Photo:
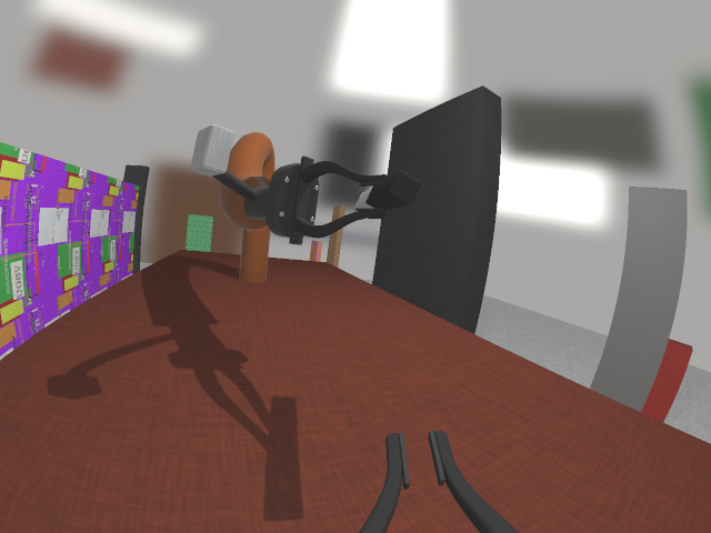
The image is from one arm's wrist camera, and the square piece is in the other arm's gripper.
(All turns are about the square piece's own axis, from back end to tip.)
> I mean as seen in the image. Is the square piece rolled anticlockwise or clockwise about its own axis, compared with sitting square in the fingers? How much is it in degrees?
18.4° clockwise

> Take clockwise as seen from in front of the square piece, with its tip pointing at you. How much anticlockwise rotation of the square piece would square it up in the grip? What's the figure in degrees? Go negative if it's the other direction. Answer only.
18.4

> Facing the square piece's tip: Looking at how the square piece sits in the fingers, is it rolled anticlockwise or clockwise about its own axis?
Clockwise

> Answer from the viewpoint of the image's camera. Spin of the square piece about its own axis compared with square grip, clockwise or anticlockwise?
Clockwise
